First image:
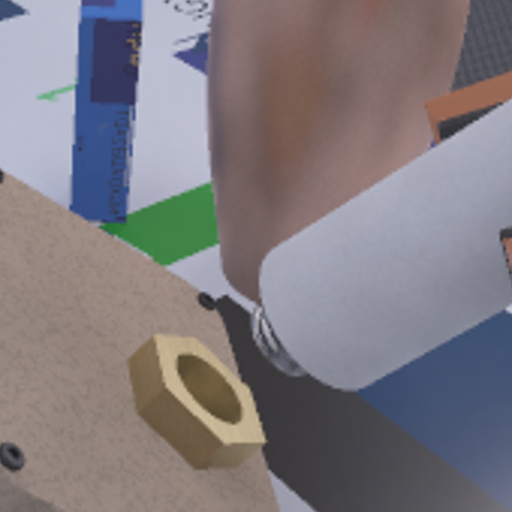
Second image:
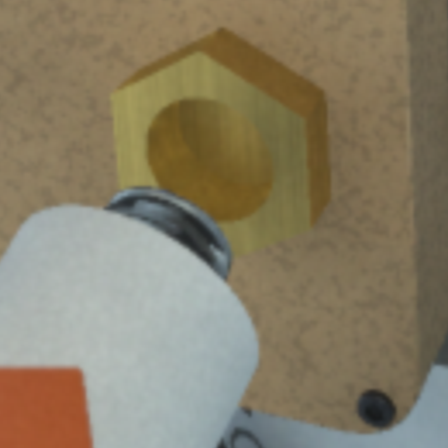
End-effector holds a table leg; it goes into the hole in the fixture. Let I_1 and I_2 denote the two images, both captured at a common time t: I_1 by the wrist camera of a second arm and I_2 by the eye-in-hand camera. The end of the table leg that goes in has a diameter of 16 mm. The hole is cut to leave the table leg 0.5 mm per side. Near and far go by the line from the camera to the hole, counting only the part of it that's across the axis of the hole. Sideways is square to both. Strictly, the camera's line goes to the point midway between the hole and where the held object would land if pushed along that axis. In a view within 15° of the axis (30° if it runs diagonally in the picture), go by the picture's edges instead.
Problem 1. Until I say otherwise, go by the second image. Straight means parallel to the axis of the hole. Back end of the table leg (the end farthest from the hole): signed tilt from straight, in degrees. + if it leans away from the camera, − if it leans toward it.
16.8°

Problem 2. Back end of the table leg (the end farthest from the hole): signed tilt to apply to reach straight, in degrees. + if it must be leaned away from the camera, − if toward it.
-16.8°

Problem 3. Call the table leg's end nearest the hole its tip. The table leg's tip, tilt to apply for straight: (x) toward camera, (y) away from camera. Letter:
y

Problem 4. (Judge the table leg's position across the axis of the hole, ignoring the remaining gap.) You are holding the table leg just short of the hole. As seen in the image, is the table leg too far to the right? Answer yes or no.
Yes

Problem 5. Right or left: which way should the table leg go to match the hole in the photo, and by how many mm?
Left, 2.1 mm
